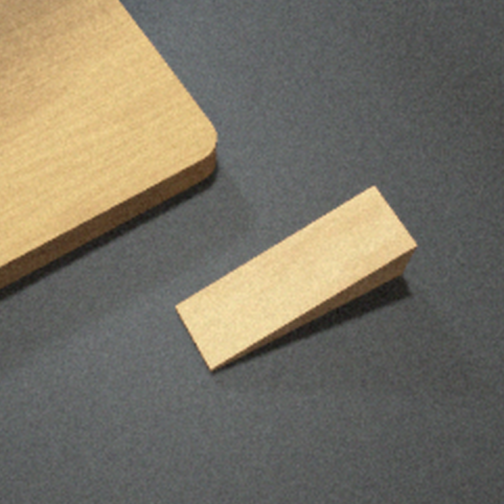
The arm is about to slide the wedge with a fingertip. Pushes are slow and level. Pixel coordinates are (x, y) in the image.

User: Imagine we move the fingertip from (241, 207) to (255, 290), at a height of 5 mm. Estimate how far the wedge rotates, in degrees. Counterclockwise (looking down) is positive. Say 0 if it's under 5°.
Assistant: 27
